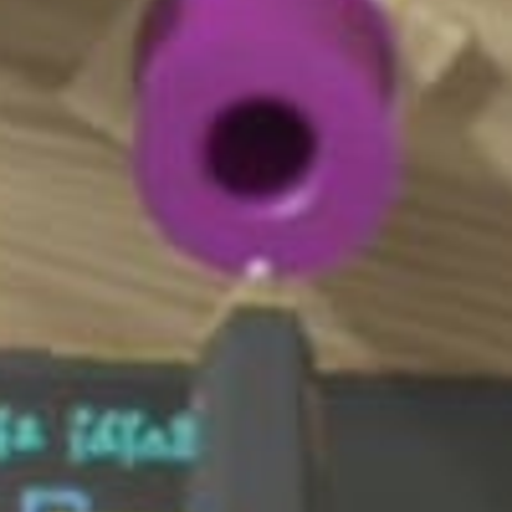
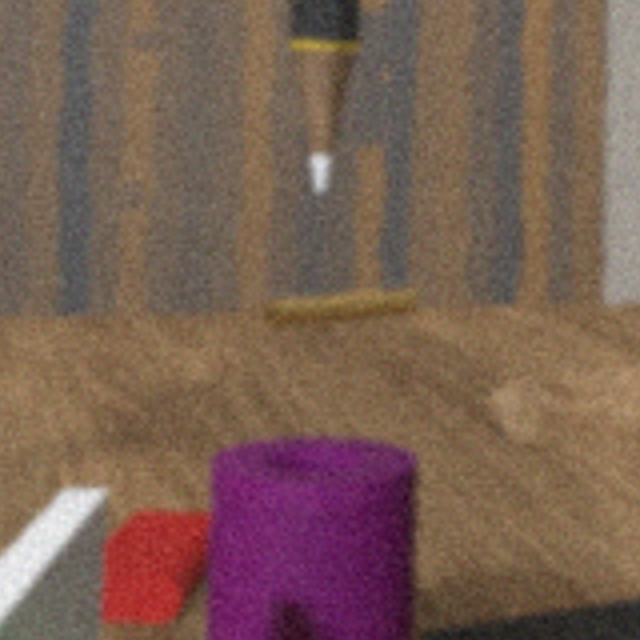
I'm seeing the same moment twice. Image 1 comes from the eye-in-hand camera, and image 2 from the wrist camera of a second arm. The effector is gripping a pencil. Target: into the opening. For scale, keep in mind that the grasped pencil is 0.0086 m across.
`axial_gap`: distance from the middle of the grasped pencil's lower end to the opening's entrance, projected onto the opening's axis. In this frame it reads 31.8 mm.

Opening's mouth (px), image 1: (261, 156)
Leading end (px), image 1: (259, 267)
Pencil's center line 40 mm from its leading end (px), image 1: (257, 480)
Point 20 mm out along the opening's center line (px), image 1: (261, 222)
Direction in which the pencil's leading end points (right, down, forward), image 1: [0.01, -0.39, 0.92]
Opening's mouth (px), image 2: (315, 459)
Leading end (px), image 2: (321, 190)
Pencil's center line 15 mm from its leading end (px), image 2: (323, 66)
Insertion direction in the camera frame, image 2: [-0.02, 1.00, -0.08]
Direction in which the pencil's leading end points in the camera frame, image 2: [-0.02, 1.00, -0.08]
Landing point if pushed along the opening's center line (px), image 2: (314, 459)
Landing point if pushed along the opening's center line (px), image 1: (260, 154)
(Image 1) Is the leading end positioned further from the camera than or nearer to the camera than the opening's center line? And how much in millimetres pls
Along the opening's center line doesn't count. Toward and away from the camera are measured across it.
Nearer, 0.1 mm
